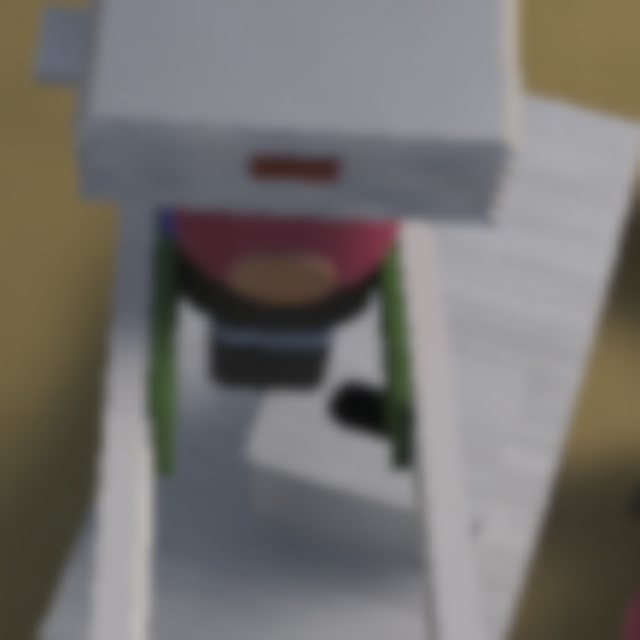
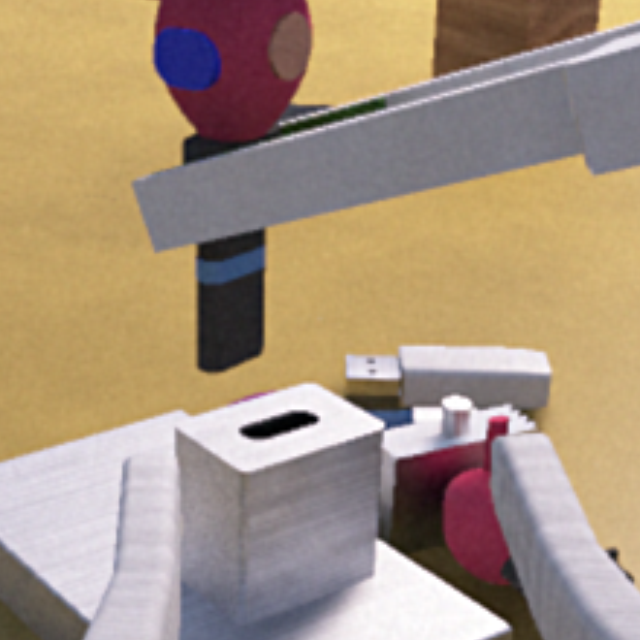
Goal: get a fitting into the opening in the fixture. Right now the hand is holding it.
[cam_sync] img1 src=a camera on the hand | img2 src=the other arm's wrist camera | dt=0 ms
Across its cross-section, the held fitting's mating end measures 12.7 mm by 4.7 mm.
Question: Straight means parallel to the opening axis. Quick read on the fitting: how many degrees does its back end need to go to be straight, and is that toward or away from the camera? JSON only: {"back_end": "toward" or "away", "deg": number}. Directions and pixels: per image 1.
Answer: {"back_end": "toward", "deg": 1.8}
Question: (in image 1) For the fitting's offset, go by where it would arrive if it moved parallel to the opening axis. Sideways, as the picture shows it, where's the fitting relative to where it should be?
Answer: Too far left
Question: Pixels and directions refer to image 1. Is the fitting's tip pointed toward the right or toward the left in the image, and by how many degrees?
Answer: Toward the left, 2.0°
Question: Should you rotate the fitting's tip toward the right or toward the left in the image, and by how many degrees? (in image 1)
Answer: Toward the right, 2.0°
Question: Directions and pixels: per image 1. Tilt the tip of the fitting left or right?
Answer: Right
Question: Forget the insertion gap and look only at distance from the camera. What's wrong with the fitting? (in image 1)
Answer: Too close to the camera.
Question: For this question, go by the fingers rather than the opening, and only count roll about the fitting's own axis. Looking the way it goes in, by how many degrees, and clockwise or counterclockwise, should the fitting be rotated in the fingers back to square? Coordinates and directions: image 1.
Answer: It should be rotated 4.7° counterclockwise back to square.
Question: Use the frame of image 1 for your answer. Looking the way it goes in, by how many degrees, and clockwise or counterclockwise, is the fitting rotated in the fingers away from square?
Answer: It's rotated 4.7° clockwise away from square.
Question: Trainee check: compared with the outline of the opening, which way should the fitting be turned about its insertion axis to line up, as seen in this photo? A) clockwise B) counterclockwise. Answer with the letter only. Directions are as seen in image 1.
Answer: A
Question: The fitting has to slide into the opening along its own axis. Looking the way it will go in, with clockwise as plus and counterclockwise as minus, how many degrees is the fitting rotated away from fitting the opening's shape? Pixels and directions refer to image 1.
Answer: -15.3°
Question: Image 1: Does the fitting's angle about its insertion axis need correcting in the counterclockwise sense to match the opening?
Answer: No.
